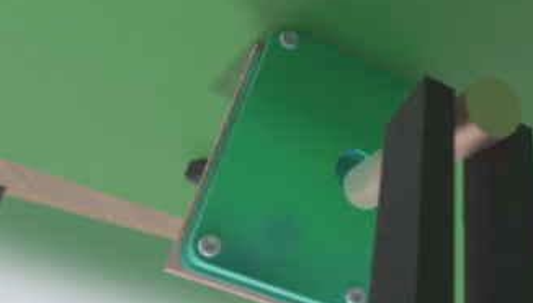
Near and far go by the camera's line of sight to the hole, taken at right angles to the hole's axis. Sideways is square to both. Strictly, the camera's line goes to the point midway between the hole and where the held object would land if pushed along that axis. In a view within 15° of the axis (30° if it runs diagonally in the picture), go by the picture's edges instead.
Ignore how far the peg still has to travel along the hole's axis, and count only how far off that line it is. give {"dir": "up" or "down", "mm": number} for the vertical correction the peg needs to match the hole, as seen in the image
{"dir": "up", "mm": 5.7}

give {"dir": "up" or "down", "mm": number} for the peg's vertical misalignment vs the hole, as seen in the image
{"dir": "down", "mm": 5.7}

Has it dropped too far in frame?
Yes

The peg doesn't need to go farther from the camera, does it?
Yes, it does.

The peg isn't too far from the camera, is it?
No, it isn't.

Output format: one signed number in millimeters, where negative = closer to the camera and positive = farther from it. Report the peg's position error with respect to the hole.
-18.2

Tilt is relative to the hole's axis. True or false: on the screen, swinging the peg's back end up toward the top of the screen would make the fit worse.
True

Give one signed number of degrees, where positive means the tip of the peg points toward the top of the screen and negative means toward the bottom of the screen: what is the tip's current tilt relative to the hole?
-2
